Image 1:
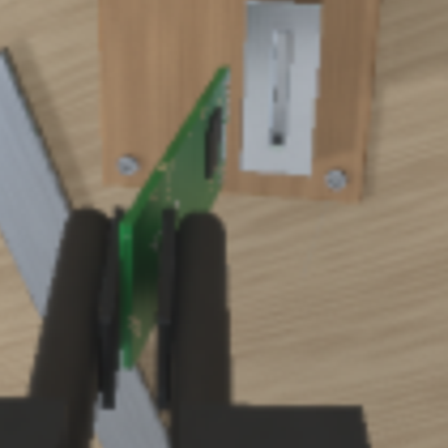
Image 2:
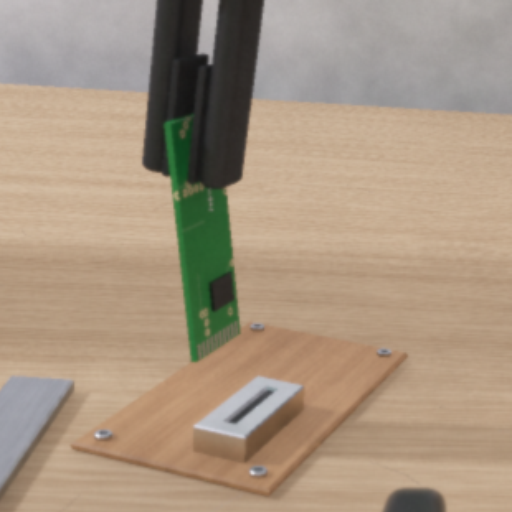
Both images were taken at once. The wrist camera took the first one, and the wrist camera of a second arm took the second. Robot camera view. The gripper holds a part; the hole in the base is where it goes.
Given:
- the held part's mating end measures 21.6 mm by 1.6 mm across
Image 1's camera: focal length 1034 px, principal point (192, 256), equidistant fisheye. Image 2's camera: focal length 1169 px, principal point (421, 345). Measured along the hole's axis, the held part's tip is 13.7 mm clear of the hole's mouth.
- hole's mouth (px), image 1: (279, 91)
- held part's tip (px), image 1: (222, 124)
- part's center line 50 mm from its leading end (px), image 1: (140, 275)
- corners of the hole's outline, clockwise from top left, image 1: (276, 33), (288, 34), (282, 147), (270, 146)
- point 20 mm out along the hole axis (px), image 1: (274, 136)
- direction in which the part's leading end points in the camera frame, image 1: [0.24, -0.49, 0.84]
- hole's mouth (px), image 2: (251, 404)
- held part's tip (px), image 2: (216, 347)
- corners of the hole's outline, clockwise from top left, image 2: (226, 420), (267, 387), (275, 389), (234, 422)
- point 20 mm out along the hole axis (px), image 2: (253, 328)
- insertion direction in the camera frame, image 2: [-0.08, 0.93, 0.37]
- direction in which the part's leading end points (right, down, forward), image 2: [0.04, 0.94, 0.33]
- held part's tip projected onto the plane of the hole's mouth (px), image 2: (216, 398)
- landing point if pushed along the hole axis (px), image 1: (229, 95)

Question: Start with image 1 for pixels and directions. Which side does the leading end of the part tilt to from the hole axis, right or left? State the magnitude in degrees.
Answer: right, 7 deg

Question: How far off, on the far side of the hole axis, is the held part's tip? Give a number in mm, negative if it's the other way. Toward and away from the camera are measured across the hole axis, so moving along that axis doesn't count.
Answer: +2.3
